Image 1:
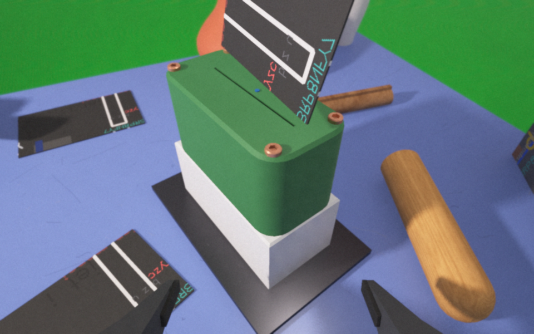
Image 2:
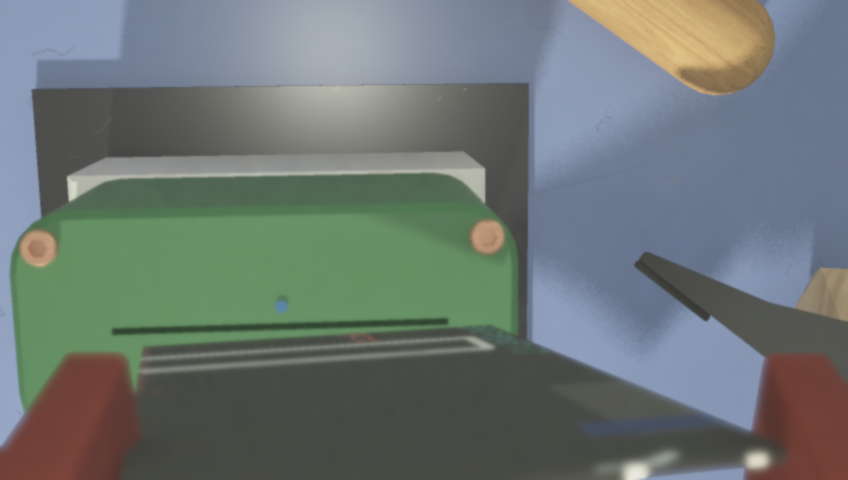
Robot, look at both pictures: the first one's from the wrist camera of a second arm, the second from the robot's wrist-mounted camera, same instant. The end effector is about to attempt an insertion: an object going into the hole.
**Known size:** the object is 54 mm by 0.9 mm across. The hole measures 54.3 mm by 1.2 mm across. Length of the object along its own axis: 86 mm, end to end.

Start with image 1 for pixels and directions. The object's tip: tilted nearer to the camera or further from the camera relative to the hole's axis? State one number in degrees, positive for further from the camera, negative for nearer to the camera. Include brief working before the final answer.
Tip at (260, 81)
20 mm back along its center line: (271, 29)
If it were straight, that would be at (259, 27)
The difference has a component of 1.2 px nearer to the camera
At about 1.2 px/mm, that's 1.2 / 1.2 = 1.0 mm
Its tail end leans asin(1.0 / 20) = 3° that way, so its tip points further from the camera
So: 3
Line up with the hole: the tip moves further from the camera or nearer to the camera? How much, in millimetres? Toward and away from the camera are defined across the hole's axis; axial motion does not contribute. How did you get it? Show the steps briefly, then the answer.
Image 1: tip at (260, 81), hole at (250, 93)
Image 2: tip at (323, 337), hole at (282, 326)
Let g be the gap along the axis, d the offset away from image 1's camera, and s the offset to the right in image 1
s ≈ 4.1 mm
In image 1 it looks 4.3 mm out along the axis: 0.85 g + 0.52 d - 0.01 s = 4.3
In image 2 it looks 6.5 mm across the axis (right is positive): -0.92 d + 0.4 s = 6.5
Solving: g = 8.3 mm, d = -5.3 mm
So: 5.3 mm further
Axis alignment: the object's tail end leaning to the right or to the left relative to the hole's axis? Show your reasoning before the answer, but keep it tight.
Tip at (260, 81)
20 mm back along its center line: (271, 29)
If it were straight, that would be at (259, 27)
The difference has a component of 11.8 px to the right
At about 3.01 px/mm, that's 11.8 / 3.01 = 3.9 mm
Its tail end leans asin(3.9 / 20) = 11° that way, so its tip points to the left
So: right
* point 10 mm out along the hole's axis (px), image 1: (249, 70)
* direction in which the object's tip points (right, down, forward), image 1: [-0.21, 0.67, 0.71]
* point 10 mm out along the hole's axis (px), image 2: (279, 343)
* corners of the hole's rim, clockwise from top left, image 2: (118, 327), (441, 318), (441, 325), (118, 335)
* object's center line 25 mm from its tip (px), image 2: (349, 363)
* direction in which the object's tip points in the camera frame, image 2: [-0.23, -0.04, 0.97]
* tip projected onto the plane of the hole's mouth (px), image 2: (323, 324)
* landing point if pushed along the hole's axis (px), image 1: (260, 100)
